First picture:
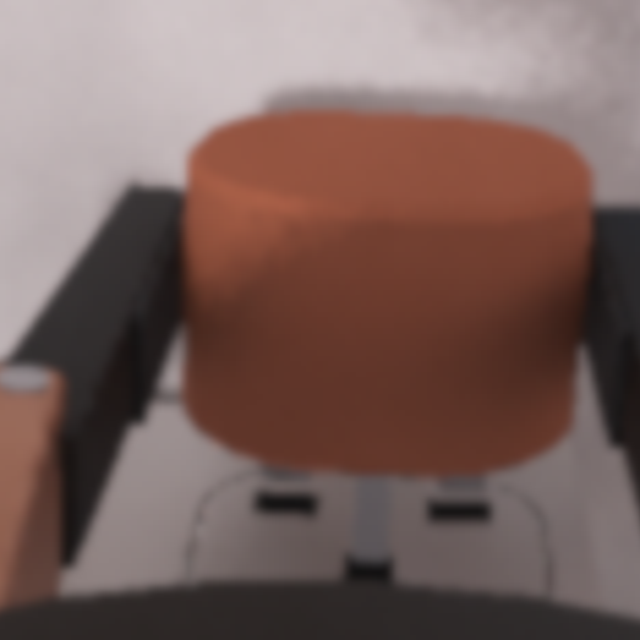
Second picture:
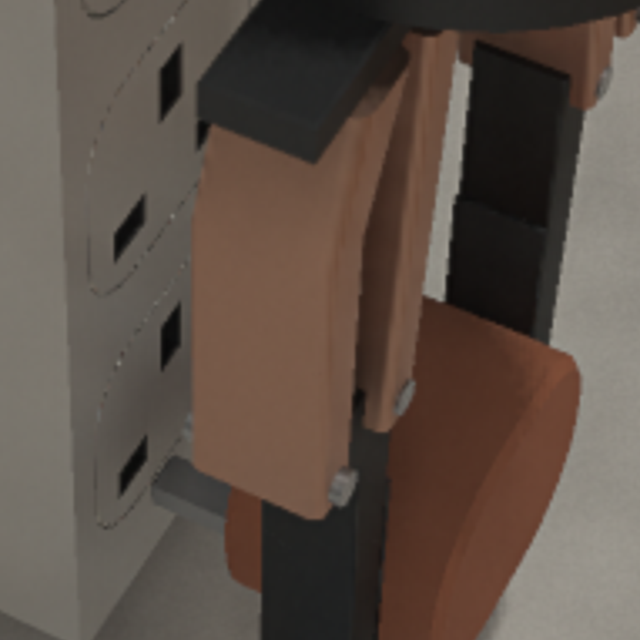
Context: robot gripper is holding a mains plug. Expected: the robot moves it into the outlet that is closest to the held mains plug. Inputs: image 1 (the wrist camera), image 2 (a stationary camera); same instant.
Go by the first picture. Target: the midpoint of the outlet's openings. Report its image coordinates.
(370, 544)

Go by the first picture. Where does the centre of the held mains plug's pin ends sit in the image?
(372, 516)

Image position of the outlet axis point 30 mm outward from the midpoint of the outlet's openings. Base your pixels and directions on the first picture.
(381, 332)

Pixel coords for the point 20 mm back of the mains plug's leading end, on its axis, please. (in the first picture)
(379, 375)

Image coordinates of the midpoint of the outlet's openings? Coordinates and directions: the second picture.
(171, 369)

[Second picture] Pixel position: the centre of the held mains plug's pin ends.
(198, 381)

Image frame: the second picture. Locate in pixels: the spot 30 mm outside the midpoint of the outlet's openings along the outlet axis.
(363, 453)

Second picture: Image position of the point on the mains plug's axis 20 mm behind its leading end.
(326, 436)

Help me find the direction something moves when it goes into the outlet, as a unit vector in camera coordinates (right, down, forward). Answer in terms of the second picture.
[-0.87, -0.35, 0.35]

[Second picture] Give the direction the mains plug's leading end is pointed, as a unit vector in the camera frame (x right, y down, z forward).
[-0.87, -0.35, 0.35]

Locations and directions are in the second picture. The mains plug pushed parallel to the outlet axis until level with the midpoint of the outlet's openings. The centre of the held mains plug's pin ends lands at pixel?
(171, 369)

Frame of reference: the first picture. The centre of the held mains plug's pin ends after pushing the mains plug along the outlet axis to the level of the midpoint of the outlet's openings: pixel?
(370, 545)

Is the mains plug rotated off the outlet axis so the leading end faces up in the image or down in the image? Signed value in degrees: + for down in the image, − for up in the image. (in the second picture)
0

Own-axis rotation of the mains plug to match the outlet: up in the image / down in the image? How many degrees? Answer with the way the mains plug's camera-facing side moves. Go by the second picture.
0°
